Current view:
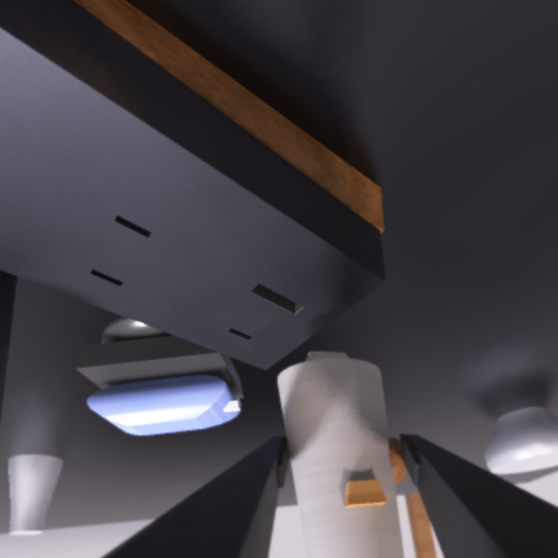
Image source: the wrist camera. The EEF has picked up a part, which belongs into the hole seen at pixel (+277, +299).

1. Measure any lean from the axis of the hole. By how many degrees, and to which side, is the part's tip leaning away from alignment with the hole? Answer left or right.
6 degrees, left
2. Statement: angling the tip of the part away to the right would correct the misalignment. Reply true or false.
true
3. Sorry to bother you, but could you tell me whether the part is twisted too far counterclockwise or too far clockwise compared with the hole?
Counterclockwise
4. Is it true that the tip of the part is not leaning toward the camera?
No
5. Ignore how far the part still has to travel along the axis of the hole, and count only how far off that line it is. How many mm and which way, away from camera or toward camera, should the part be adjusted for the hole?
12.1 mm toward the camera.
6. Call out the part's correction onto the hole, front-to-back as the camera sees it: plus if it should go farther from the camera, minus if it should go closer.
-12.1 mm
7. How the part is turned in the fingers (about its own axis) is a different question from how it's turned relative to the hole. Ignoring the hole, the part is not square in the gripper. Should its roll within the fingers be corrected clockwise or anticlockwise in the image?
Anticlockwise
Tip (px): [326, 353]
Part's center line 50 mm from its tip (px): [348, 503]
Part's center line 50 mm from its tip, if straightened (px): [330, 502]
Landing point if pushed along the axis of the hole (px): [325, 323]
